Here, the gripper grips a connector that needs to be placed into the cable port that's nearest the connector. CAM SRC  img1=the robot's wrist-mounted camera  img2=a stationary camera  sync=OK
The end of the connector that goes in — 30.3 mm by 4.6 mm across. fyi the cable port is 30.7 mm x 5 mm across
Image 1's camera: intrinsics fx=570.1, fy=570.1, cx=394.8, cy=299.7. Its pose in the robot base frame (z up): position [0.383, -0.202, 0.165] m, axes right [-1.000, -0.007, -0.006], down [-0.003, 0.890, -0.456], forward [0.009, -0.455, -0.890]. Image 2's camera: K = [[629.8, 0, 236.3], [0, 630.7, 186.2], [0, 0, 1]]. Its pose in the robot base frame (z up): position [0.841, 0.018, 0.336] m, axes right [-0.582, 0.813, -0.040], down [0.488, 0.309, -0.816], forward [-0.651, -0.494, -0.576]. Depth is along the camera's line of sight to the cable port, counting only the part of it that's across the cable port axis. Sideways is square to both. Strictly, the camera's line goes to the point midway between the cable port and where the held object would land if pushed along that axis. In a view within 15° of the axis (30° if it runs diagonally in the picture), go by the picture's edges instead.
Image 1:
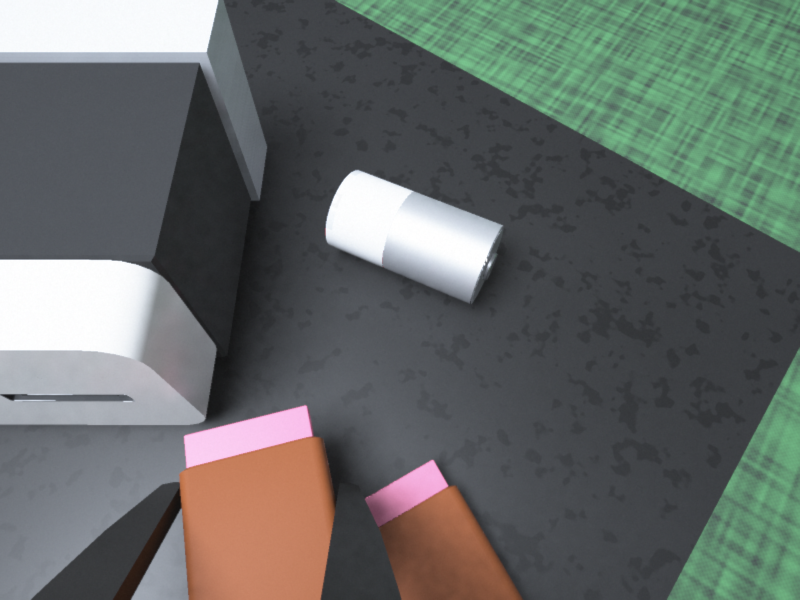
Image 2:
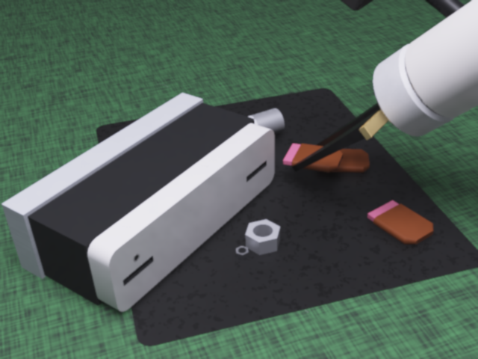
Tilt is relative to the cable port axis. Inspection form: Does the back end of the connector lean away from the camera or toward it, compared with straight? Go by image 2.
The back end leans 11° away from the camera.
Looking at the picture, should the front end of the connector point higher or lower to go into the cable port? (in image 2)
higher
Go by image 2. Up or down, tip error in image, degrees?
Down 10°
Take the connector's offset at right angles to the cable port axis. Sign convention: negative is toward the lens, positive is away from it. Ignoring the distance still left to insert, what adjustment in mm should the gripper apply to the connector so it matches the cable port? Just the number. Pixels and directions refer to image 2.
-37
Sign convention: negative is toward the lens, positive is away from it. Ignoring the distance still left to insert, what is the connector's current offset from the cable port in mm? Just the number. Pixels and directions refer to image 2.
37
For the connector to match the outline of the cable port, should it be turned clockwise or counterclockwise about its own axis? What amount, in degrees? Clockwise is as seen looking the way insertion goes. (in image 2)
0 degrees
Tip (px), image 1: (248, 422)
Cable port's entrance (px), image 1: (68, 397)
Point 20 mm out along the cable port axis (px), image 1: (44, 481)
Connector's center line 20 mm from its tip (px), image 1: (259, 504)
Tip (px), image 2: (288, 153)
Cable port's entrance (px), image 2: (256, 171)
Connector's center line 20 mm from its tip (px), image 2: (309, 156)
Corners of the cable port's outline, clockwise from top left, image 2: (246, 177), (266, 160), (266, 165), (246, 181)
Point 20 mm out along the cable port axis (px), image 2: (275, 178)
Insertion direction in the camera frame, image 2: [-0.81, -0.31, 0.49]
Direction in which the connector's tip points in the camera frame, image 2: [-0.93, -0.16, 0.32]
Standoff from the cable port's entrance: 5 mm
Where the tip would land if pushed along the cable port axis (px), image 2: (283, 152)
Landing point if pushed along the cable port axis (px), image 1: (250, 403)
